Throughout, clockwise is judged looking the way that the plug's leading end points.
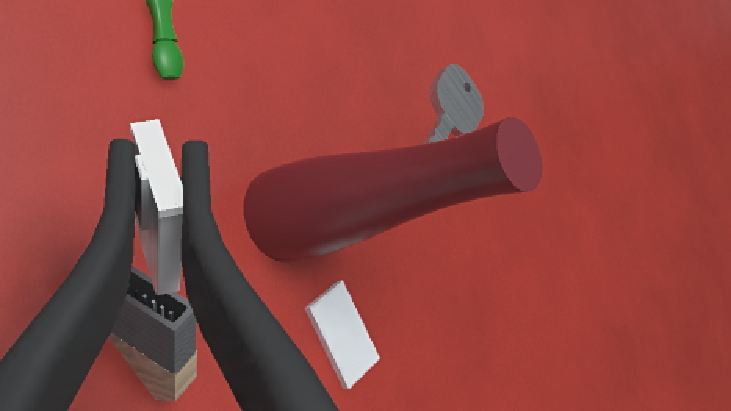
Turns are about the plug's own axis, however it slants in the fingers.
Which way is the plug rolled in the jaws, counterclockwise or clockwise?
Counterclockwise
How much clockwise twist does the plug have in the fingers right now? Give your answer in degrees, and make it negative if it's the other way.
-15
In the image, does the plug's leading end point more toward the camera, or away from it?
Away
